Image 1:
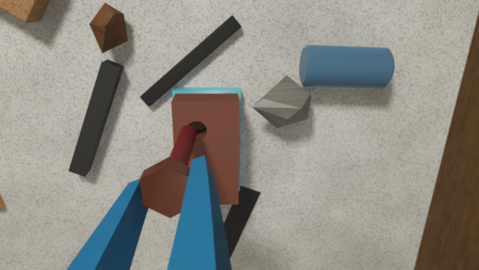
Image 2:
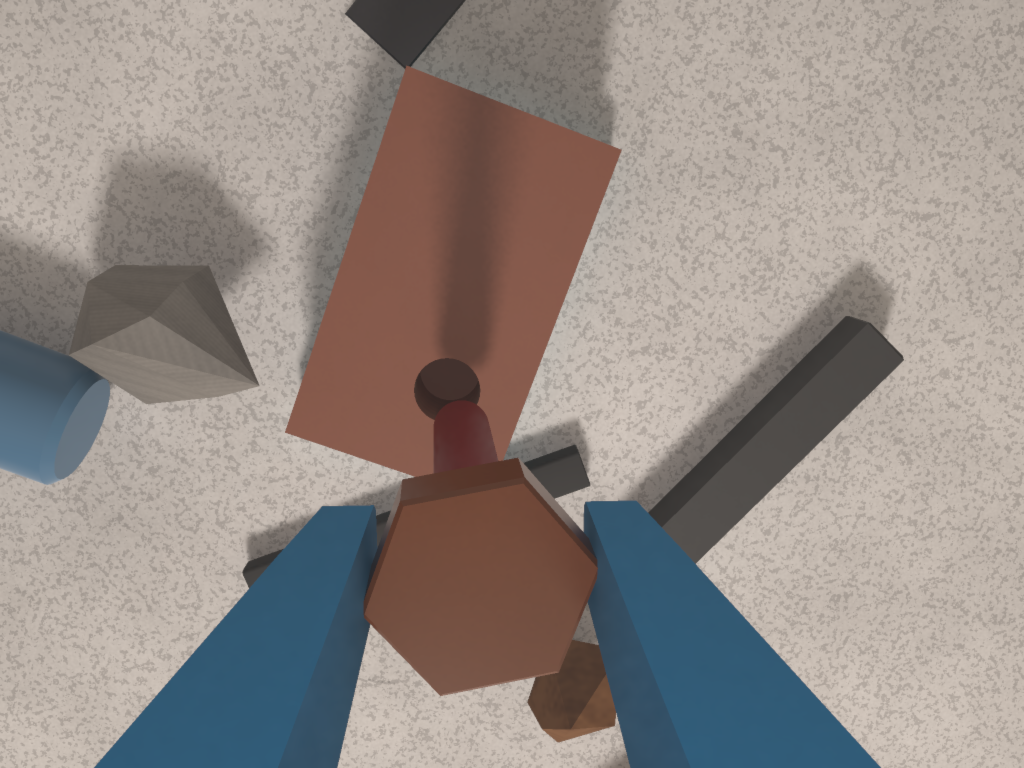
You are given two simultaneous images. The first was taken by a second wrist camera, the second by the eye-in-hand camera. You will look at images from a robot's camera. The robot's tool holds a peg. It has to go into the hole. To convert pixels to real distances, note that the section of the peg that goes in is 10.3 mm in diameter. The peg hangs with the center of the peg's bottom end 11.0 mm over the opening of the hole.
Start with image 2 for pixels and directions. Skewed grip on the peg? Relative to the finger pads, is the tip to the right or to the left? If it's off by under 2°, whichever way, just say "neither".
Left
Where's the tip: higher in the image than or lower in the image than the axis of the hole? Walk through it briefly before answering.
Tip at (461, 425), hole at (447, 390)
Gap along the axis ≈ 11.0 mm
Pushed straight in, it lands at (462, 411)
Its miss has a component of 21.2 px toward the bottom of the picture
Scale that way ≈ 4.95 px/mm
Offset = 21.2 / 4.95 = 4.3 mm
So: Lower
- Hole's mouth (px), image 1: (196, 130)
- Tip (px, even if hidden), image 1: (188, 132)
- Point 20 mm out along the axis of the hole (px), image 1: (194, 142)
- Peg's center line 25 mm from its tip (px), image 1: (182, 148)
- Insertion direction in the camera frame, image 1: [-0.05, -0.35, 0.94]
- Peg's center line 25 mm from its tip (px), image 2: (466, 465)
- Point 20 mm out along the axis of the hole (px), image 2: (443, 415)
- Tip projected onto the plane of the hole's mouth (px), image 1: (190, 126)
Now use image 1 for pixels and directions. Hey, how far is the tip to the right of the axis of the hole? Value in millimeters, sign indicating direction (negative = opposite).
-4.8
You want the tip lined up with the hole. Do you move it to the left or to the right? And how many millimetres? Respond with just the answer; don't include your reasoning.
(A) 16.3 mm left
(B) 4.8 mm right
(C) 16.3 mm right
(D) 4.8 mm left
B
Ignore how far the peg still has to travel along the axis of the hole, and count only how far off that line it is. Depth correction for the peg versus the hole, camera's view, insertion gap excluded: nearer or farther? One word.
farther
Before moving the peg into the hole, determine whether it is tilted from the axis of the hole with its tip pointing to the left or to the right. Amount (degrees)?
2° right
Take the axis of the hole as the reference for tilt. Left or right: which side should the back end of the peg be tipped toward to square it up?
Right
